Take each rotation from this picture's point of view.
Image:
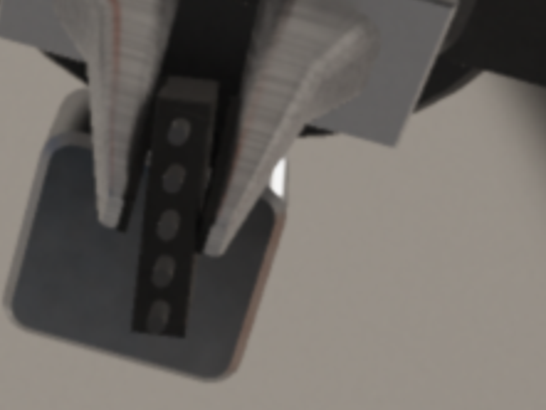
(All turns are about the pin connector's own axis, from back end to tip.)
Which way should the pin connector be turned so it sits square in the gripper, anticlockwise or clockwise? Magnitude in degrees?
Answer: 9° clockwise
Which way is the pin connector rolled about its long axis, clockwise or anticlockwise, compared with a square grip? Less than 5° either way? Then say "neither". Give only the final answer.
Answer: anticlockwise
